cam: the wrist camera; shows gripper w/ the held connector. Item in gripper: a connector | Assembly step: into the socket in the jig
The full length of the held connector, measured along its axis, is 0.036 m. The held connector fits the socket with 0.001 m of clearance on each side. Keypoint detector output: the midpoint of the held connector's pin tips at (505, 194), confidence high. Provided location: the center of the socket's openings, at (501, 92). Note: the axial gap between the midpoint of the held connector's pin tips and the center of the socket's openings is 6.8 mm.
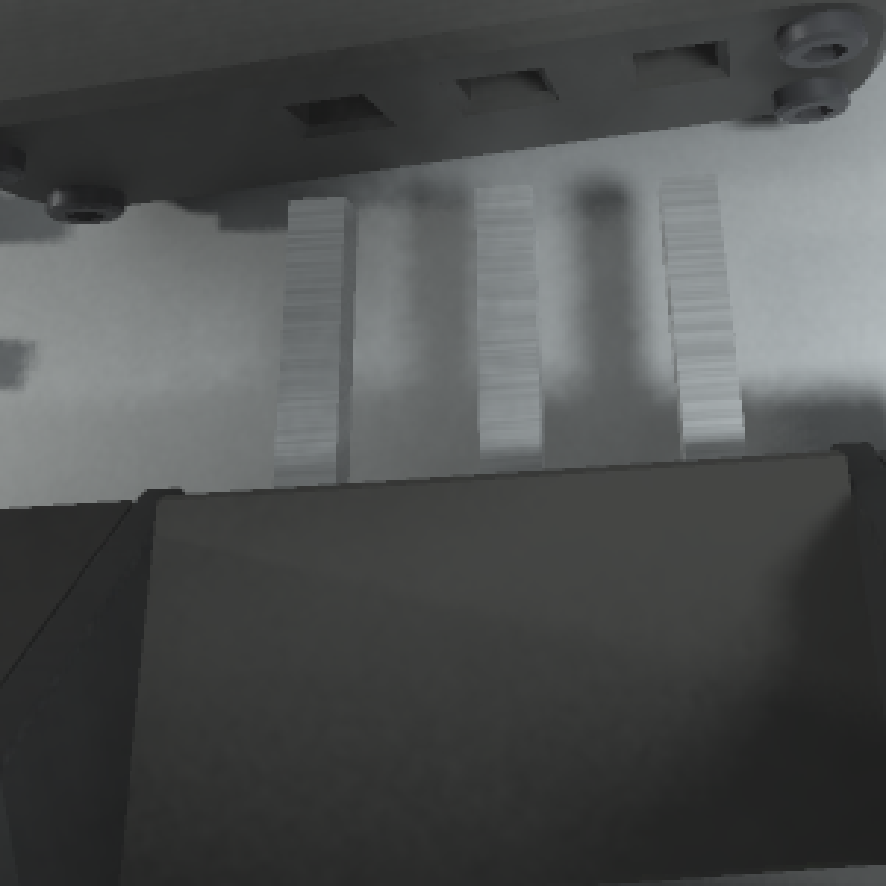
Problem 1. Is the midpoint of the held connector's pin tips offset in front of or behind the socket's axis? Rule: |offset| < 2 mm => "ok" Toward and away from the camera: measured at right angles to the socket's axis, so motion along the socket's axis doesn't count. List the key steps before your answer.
Leading end at (505, 194), socket at (501, 92)
Gap along the axis ≈ 6.8 mm
Pushed straight in, it lands at (498, 98)
Its miss has a component of 4.8 px away from the viewer
Scale that way ≈ 5.05 px/mm
Offset = 4.8 / 5.05 = 1.0 mm
Answer: ok
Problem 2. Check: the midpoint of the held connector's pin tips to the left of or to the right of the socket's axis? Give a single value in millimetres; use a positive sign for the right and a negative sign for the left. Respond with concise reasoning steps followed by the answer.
Leading end at (505, 194), socket at (501, 92)
Gap along the axis ≈ 6.8 mm
Pushed straight in, it lands at (498, 98)
Its miss has a component of 3.3 px to the left
Scale that way ≈ 14.71 px/mm
Offset = 3.3 / 14.71 = 0.2 mm
Answer: -0.2
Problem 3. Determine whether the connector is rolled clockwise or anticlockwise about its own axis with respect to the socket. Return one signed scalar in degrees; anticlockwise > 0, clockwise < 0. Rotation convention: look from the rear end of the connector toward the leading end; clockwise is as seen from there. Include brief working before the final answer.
Across its leading end, its midline runs from (297, 207) to (713, 181)
Matched to the socket, that would run from (306, 214) to (714, 174)
So it's rolled about 7° clockwise
Answer: -7
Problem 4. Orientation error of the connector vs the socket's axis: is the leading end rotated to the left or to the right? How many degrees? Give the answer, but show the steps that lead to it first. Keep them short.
Leading end at (505, 194)
30 mm back along its center line: (520, 723)
If it were straight, that would be at (544, 717)
The difference has a component of 25.1 px to the left
At about 18.24 px/mm, that's 25.1 / 18.24 = 1.4 mm
Its rear end leans asin(1.4 / 30) = 3° that way, so its leading end points to the right
Answer: right, 3°
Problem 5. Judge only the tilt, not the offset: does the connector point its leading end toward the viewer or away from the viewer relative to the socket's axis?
away
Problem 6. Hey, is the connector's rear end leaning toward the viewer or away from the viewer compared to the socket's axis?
toward
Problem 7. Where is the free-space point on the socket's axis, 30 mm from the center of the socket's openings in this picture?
(538, 582)
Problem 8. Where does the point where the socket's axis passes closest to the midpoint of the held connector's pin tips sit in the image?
(509, 190)
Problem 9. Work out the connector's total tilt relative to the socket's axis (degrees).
3°
